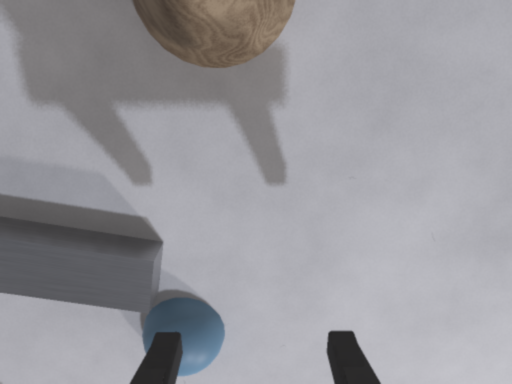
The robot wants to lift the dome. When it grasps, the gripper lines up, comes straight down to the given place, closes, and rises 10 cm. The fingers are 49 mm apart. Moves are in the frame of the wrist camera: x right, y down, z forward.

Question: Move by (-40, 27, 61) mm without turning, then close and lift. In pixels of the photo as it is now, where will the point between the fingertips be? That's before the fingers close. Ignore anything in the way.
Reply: (176, 344)

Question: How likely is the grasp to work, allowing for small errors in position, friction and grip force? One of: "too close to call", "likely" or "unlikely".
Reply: too close to call

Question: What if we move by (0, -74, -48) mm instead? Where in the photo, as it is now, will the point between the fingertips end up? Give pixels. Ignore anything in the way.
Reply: (253, 77)
